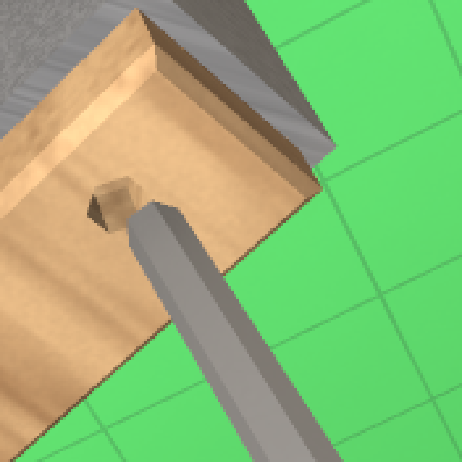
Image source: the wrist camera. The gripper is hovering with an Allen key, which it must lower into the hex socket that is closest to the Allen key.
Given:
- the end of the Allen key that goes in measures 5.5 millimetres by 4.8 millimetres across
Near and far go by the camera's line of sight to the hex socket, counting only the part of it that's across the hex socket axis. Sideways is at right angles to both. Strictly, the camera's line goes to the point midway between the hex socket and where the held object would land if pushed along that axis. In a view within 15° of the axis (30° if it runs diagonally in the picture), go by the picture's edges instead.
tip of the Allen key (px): (152, 225)
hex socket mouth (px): (118, 205)
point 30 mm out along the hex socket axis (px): (197, 411)
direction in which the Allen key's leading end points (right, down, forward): [-0.16, -0.50, 0.85]
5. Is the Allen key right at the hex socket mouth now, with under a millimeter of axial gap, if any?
yes
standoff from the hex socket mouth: 0.4 mm
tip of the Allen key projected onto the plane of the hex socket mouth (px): (151, 223)
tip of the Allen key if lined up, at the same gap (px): (119, 207)
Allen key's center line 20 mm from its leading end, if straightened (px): (205, 355)
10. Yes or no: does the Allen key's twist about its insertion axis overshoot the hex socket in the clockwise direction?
No
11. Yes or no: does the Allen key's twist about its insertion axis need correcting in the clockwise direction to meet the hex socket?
Yes
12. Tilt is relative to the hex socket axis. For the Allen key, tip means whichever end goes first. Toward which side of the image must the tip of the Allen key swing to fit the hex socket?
Right
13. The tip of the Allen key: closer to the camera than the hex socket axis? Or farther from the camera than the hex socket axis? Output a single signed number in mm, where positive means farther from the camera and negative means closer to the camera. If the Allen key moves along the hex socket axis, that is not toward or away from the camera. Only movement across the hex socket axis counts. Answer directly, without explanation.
3.1
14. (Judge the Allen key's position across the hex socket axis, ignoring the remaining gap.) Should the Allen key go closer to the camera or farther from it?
Closer
